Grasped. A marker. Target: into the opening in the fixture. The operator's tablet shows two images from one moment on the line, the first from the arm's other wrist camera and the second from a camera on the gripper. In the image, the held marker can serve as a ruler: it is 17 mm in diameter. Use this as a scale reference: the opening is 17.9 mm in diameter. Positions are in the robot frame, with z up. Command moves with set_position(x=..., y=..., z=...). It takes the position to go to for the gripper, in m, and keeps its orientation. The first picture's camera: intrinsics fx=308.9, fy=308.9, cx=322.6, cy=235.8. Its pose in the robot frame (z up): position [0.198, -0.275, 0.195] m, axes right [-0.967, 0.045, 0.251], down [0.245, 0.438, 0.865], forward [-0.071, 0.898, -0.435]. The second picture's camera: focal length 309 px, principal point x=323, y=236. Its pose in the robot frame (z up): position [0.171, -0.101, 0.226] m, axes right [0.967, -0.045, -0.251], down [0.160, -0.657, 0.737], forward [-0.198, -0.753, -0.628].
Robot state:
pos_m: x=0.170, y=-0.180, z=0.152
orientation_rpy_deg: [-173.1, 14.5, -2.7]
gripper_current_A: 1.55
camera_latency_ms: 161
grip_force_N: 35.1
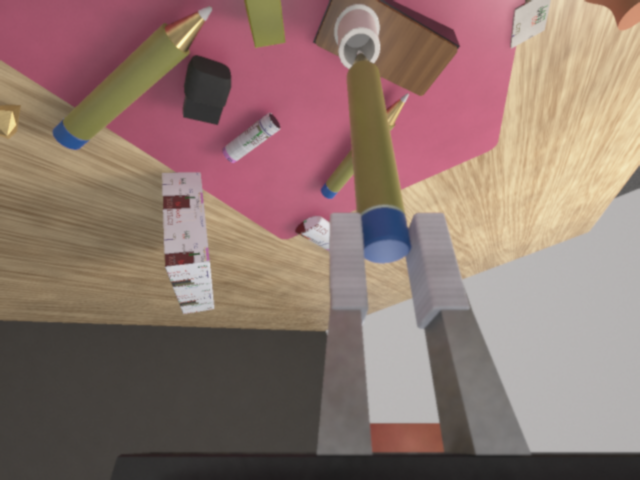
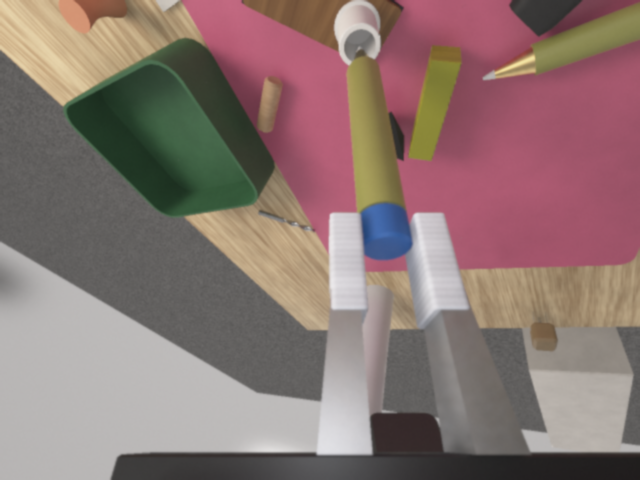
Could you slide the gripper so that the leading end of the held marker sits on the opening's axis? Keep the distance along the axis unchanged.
set_position(x=0.170, y=-0.180, z=0.152)
